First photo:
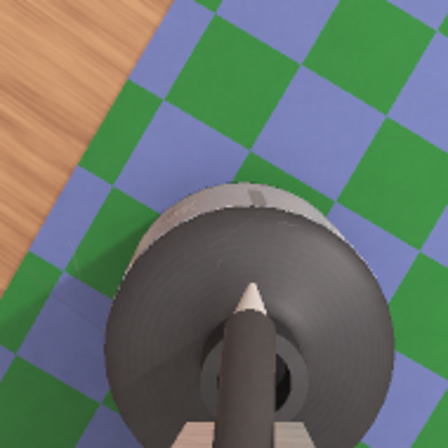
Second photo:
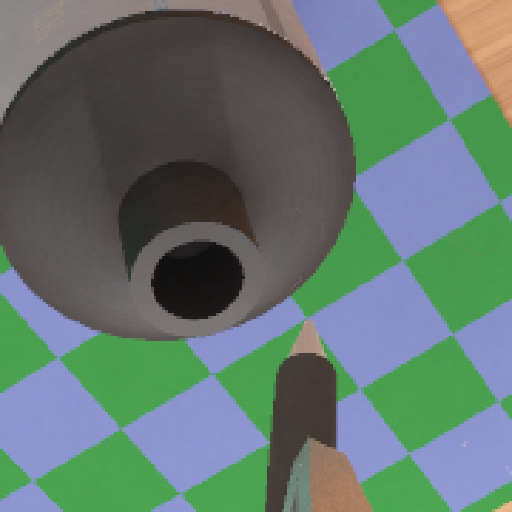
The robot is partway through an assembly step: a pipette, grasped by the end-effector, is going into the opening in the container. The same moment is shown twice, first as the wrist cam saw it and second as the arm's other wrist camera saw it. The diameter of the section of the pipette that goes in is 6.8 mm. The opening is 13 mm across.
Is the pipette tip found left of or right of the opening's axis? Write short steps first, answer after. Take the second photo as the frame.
Tip at [308, 324], opening at [197, 280]
Gap along the axis ≈ 2.0 mm
Pushed straight in, it lands at [306, 316]
Its miss has a component of 93.3 px right
Scale that way ≈ 7.12 px/mm
Offset = 93.3 / 7.12 = 13.1 mm
So: Right
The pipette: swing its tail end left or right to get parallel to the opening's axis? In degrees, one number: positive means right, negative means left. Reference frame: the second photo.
10
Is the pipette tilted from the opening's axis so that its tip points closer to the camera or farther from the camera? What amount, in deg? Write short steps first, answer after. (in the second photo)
Tip at [308, 324]
30 mm back along its center line: [304, 424]
If it were straight, that would be at [355, 456]
The difference has a component of 39.6 px closer to the camera
At about 6.07 px/mm, that's 39.6 / 6.07 = 6.5 mm
Its tail end leans asin(6.5 / 30) = 13° that way, so its tip points farther from the camera
So: 13 deg farther
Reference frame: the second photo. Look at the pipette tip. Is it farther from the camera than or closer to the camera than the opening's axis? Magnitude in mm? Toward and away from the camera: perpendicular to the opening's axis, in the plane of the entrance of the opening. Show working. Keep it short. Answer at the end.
The second photo: tip at [308, 324], opening at [197, 280]
The first photo: tip at [252, 286], opening at [254, 382]
Let g be the gap along the axis, d the offset away from the second photo's camera, and s the offset to the right in the second photo
s ≈ 13.1 mm
In the second photo it looks 9.9 mm out along the axis: 0.55 g + 0.83 d - 0.05 s = 9.9
In the first photo it looks -16.3 mm out along the axis: 0.23 g - 0.55 d - 0.81 s = -16.3
Solving: g = 2.2 mm, d = 11.3 mm
So: 11.3 mm farther
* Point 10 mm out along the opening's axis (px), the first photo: [256, 396]
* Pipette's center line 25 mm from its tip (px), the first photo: [248, 353]
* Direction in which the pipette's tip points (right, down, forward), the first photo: [0.00, -0.33, 0.94]
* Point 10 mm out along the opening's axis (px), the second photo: [207, 320]
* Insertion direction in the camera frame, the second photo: [-0.21, -0.48, 0.85]
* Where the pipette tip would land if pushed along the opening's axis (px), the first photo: [251, 284]
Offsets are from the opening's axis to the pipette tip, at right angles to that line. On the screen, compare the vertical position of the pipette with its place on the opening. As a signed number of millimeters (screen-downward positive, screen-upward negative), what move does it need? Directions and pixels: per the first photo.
+17.3 mm
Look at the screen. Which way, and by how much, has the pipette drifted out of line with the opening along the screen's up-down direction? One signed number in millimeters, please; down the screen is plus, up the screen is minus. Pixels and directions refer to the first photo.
-17.3 mm
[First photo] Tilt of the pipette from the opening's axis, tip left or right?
Right
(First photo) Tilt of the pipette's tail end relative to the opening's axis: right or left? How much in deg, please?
3 deg left
